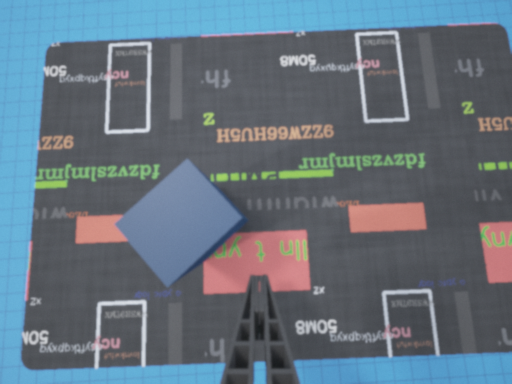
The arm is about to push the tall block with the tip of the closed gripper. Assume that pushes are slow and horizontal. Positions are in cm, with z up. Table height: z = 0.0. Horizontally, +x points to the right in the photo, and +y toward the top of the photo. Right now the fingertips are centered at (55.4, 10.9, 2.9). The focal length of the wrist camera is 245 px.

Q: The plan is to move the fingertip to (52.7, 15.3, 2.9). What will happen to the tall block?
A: It slides, and turns counterclockwise by about 30° (seen from above).

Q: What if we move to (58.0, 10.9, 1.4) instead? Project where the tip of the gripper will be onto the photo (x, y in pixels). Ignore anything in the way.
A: (303, 281)

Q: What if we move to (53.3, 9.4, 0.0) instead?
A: (225, 300)
